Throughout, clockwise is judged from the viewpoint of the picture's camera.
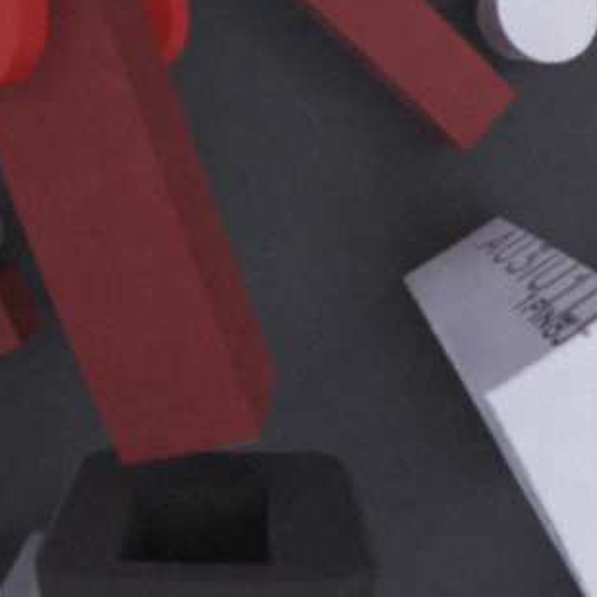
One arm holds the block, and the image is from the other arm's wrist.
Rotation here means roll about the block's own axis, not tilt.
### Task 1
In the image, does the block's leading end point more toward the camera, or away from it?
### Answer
Away
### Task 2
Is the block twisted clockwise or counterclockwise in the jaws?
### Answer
Counterclockwise
